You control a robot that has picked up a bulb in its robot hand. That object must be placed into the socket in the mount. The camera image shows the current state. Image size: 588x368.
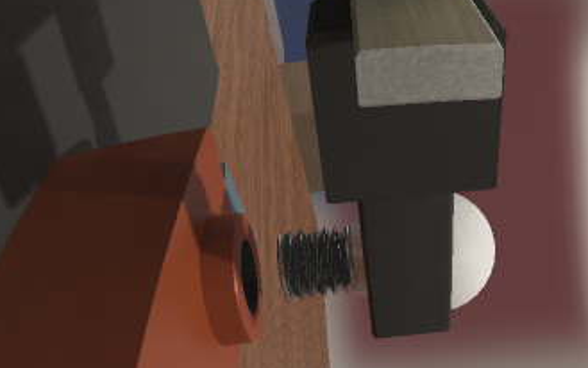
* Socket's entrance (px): [249, 277]
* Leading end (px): [282, 266]
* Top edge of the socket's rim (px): [245, 239]
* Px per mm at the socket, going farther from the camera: 0.8
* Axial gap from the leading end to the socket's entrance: 7.8 mm
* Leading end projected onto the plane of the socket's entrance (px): [251, 270]
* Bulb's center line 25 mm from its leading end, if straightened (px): [388, 255]
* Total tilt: 0°
